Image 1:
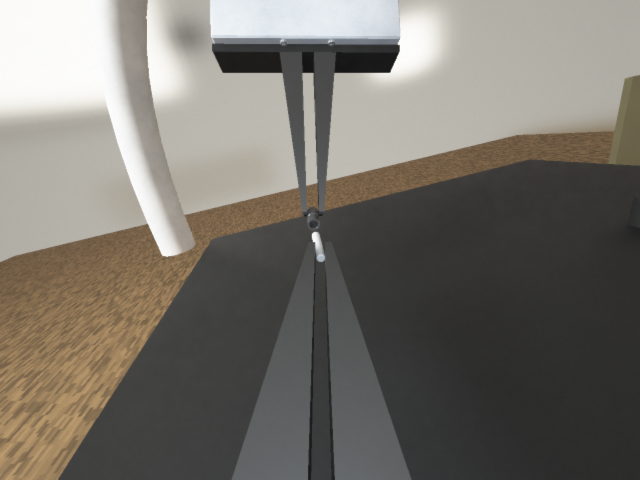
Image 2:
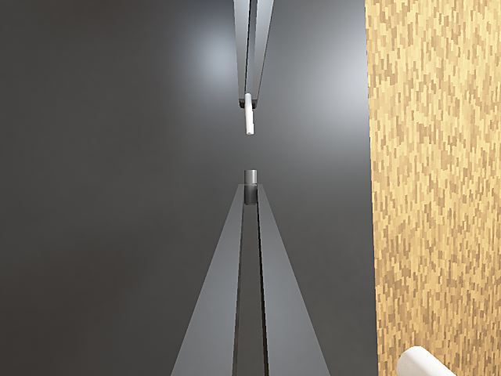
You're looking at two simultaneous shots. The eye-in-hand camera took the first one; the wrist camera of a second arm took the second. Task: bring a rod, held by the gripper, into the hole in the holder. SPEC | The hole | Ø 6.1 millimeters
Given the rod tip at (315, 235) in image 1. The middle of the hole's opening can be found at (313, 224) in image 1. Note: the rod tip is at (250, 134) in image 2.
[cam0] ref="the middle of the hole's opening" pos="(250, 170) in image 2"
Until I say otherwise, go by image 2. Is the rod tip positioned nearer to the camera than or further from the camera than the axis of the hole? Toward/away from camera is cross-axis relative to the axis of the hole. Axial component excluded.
Nearer
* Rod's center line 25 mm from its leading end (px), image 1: (320, 256)
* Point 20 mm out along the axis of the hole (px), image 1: (315, 238)
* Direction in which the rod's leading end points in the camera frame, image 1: [-0.12, -0.47, 0.87]
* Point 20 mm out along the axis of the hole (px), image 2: (250, 142)
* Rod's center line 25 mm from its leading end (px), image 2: (247, 97)
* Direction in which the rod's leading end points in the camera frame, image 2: [0.06, 1.00, -0.02]
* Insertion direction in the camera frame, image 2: [0.00, 1.00, -0.02]
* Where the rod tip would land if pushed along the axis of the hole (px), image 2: (250, 169)
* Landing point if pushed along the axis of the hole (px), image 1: (314, 218)
